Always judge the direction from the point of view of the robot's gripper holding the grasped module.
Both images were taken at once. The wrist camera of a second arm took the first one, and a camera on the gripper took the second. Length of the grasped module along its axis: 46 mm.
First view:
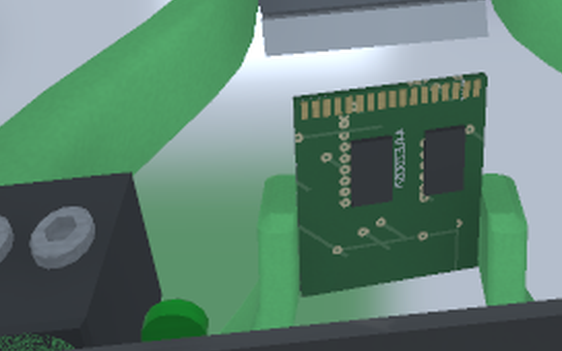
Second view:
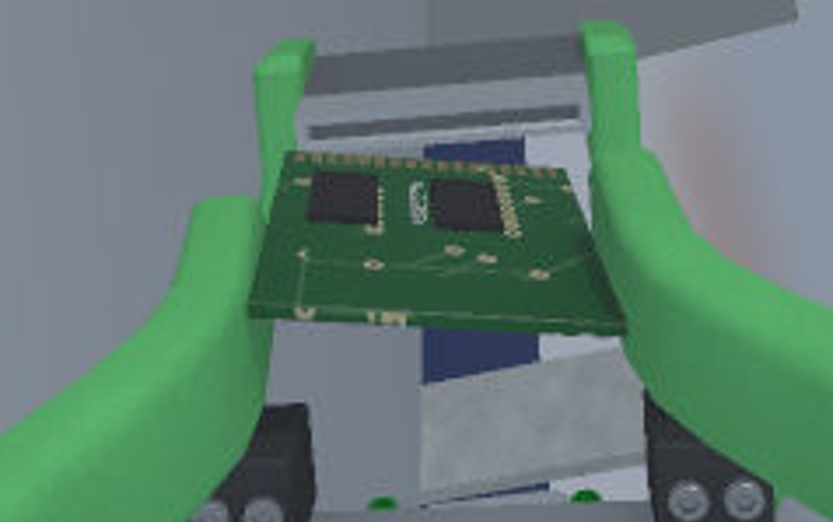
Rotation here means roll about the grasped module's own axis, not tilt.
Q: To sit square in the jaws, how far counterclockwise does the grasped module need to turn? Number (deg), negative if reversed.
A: 11
